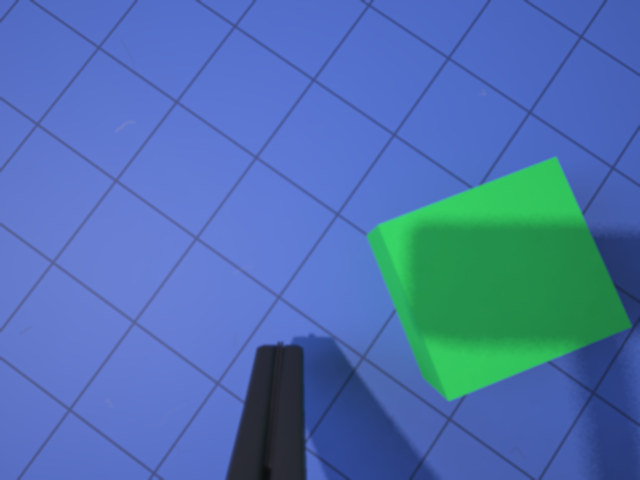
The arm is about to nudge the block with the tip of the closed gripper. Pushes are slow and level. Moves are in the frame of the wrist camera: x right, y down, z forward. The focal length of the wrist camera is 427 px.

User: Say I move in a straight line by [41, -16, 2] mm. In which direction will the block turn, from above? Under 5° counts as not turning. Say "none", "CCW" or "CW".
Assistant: none

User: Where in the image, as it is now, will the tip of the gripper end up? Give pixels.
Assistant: [435, 295]

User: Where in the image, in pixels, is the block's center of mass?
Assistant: [484, 276]

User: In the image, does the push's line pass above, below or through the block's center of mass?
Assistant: Through it

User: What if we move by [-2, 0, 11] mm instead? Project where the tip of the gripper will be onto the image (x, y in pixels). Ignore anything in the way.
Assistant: [276, 347]

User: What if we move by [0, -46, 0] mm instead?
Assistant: [281, 184]

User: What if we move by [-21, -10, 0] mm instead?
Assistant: [200, 318]

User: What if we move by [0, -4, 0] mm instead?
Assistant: [281, 343]
